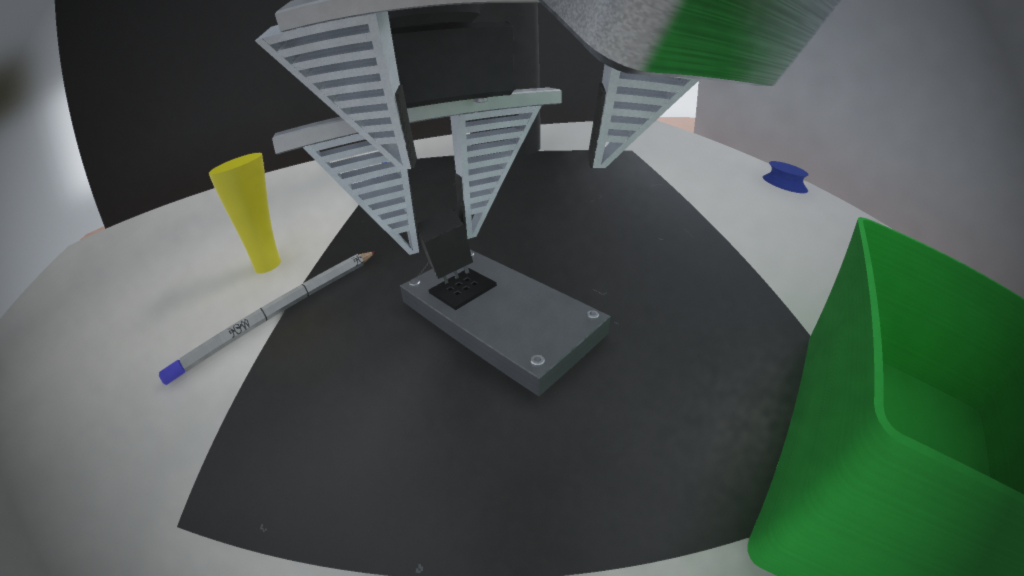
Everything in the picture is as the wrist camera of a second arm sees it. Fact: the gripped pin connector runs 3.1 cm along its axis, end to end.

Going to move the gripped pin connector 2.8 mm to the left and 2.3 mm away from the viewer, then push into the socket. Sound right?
Not yet. That move goes the wrong way. Tilt the gripped pin connector's tail end 7° to the right and 20° away from the viewer, pivoting on its bottom. Roll it 19° anticlockwise, as seen from its tail end. Move the gripped pin connector 2.8 mm to the right and 2.3 mm away from the viewer. Then guide it straight in.
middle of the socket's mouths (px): [462, 285]
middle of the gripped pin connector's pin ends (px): [454, 273]
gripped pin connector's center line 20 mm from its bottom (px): [444, 242]
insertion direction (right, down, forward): [0.04, 0.82, 0.57]
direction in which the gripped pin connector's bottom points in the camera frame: [0.09, 0.57, 0.82]
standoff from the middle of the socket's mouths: 8.8 mm
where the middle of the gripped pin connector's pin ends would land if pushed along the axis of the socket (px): [456, 289]
